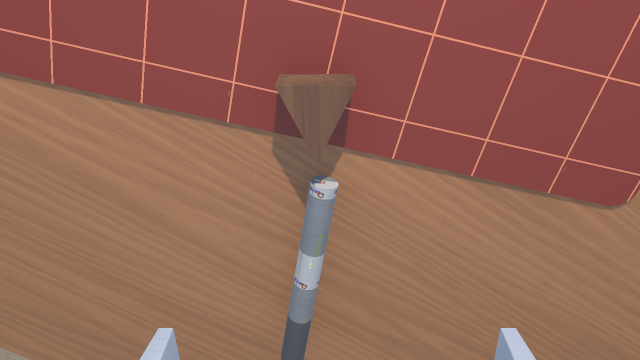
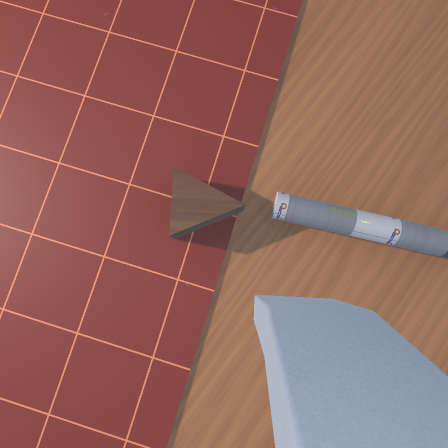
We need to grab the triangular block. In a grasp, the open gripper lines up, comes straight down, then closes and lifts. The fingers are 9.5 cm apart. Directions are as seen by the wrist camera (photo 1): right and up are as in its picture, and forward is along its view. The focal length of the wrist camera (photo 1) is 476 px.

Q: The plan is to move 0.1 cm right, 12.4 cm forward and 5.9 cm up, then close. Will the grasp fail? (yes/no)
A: yes

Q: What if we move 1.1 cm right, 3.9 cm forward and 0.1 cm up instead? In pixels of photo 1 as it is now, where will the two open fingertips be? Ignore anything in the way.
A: (236, 307) and (488, 307)

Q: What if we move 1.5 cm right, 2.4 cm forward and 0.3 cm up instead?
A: (240, 311) and (513, 311)

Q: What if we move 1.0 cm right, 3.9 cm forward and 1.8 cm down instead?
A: (234, 356) and (484, 357)
